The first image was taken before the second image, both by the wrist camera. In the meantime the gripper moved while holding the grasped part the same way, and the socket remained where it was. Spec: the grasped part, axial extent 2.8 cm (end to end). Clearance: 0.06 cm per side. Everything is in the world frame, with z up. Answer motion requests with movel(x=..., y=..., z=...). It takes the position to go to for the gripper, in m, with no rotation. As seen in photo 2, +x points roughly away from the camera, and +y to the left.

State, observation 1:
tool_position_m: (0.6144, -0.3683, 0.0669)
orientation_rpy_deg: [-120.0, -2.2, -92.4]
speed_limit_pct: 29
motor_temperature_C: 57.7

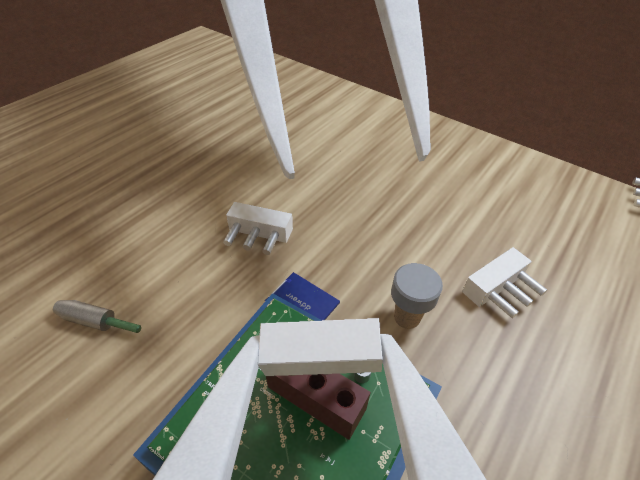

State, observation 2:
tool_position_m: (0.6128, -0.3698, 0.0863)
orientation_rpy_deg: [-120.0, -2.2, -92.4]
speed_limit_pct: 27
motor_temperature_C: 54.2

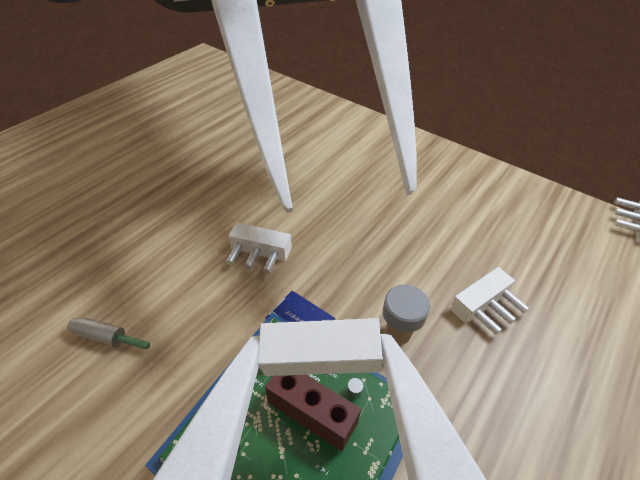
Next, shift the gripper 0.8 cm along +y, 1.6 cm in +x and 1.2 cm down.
movel(x=0.6288, y=-0.3618, z=0.0743)
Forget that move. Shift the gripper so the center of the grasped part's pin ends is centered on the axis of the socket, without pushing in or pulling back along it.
movel(x=0.6128, y=-0.3647, z=0.0863)
